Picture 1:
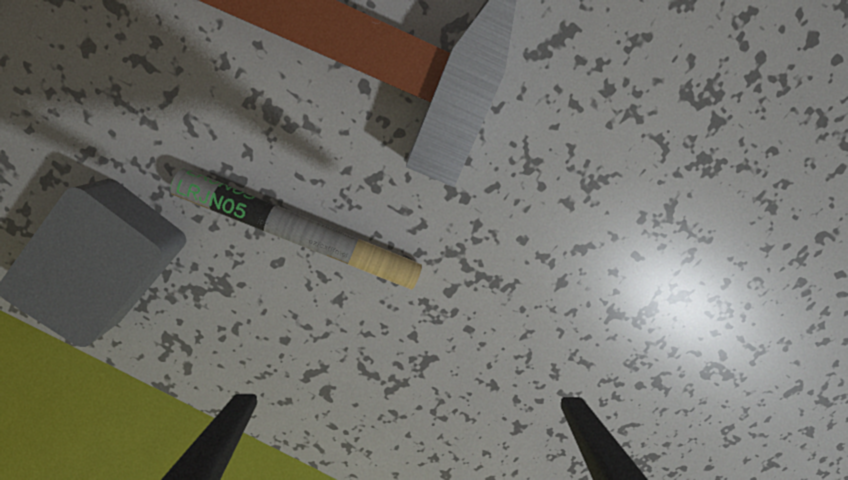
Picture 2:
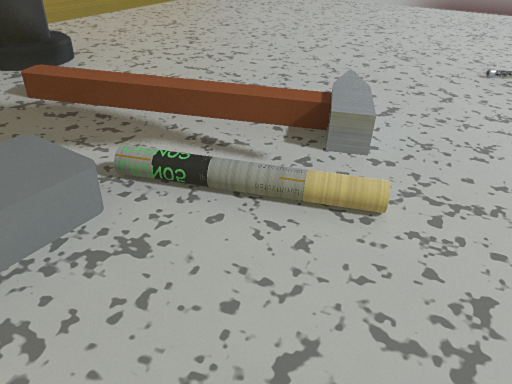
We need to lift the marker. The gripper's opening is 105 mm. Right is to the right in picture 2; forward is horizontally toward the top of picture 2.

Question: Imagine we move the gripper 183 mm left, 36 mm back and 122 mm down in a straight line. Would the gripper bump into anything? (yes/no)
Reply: yes
